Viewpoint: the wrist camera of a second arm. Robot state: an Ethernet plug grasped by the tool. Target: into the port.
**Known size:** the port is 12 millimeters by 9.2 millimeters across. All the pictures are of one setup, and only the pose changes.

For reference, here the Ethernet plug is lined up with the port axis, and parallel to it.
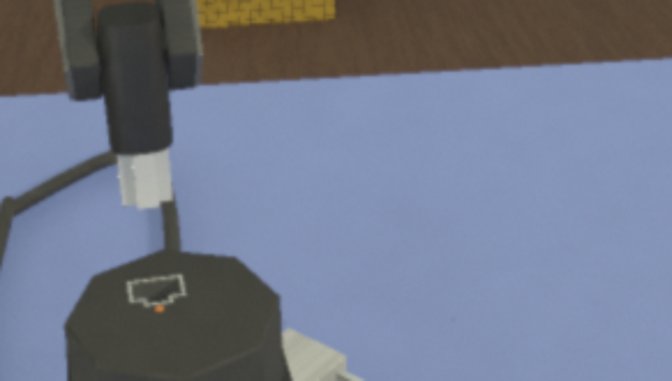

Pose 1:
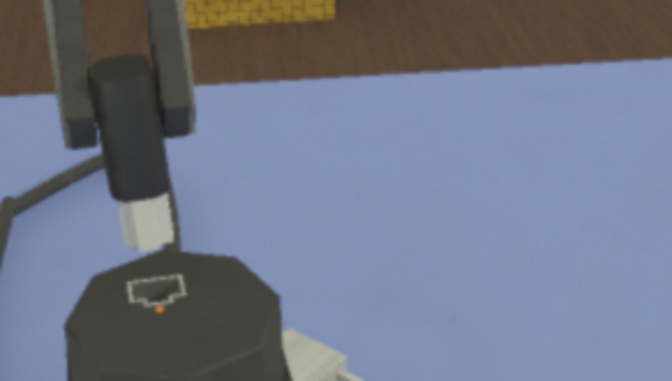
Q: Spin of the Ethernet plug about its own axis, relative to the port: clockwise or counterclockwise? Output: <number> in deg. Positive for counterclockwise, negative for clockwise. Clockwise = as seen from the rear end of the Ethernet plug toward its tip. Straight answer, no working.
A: -2
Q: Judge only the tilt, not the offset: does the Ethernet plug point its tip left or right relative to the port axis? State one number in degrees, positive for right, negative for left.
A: 3
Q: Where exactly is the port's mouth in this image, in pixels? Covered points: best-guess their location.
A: [156, 288]

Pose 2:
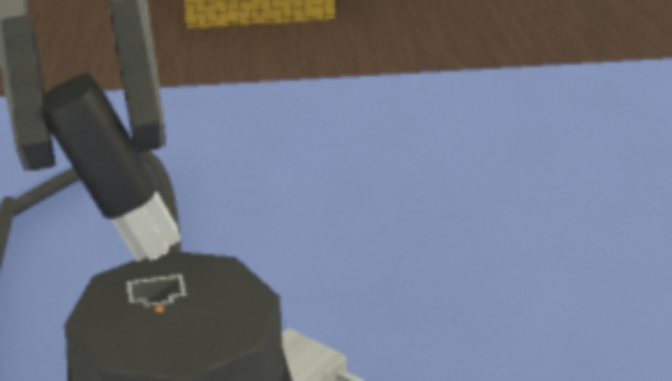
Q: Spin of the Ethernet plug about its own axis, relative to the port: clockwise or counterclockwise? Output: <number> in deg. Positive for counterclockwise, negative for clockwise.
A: 1
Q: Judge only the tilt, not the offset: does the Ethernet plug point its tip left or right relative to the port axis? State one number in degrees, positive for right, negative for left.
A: 22
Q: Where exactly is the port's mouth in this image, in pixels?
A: [156, 288]

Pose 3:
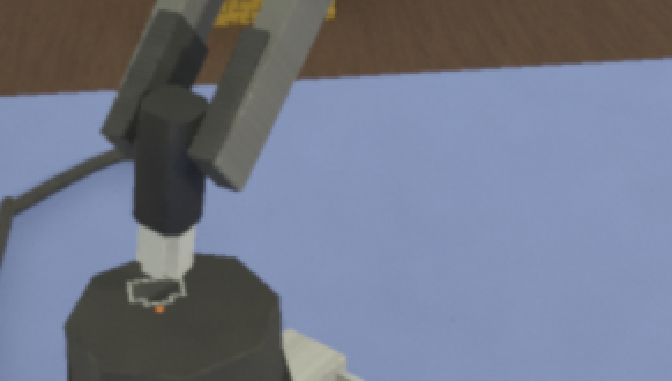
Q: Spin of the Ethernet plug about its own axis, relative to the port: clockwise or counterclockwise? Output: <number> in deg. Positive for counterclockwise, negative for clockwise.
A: -41
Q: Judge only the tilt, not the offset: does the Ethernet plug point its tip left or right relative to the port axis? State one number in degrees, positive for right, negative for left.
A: -7
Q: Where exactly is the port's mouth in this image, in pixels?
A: [156, 288]

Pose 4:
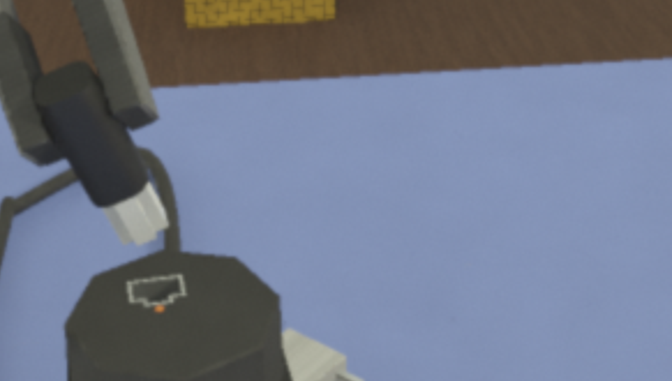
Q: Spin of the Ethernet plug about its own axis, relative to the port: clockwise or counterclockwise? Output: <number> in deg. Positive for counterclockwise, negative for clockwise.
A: 1
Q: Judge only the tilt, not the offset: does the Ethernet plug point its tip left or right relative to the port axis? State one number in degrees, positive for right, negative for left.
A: 18
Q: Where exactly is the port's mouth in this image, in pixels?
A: [156, 288]

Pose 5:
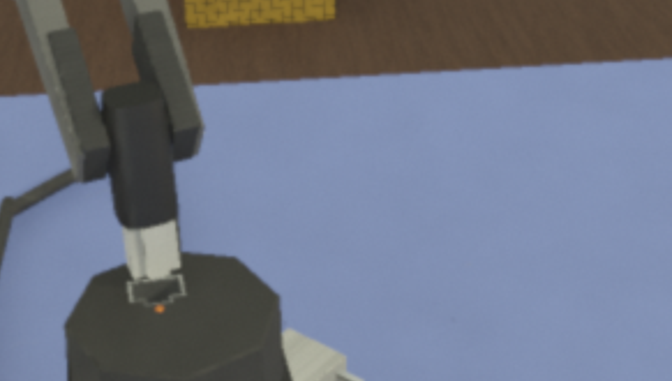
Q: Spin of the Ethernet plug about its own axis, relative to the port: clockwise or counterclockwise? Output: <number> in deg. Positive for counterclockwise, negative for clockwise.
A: 11
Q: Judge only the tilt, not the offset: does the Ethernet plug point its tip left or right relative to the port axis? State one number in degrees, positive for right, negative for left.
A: 1
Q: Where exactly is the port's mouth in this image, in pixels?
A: [156, 288]

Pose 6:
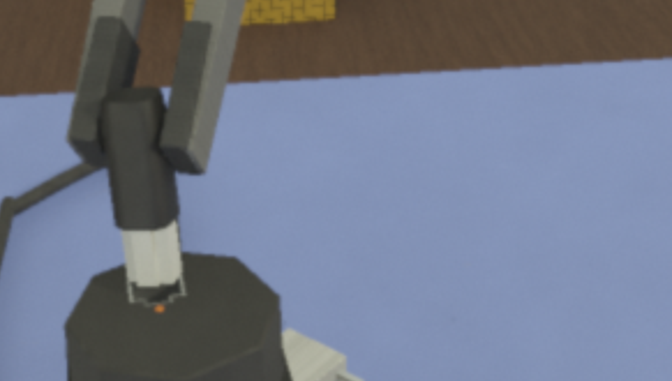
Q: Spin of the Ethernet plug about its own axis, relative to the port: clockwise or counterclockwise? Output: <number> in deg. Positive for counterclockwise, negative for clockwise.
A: -23
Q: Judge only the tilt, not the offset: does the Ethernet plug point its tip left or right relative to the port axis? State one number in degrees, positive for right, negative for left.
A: 1
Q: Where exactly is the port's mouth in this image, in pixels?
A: [156, 288]

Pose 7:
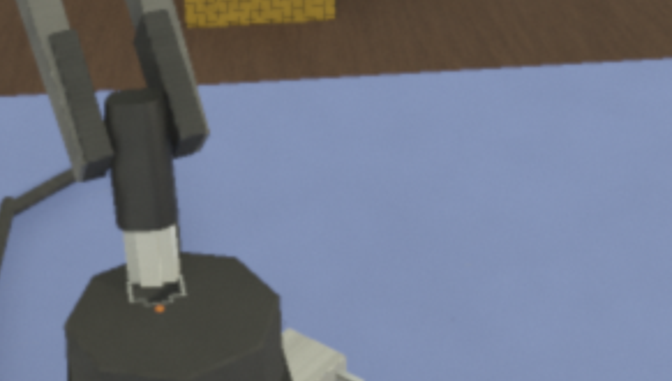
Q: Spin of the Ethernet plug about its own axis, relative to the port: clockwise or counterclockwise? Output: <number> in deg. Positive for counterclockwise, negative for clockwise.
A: -12
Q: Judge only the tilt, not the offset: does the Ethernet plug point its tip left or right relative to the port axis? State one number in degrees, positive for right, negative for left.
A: 1
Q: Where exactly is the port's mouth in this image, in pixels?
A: [156, 288]
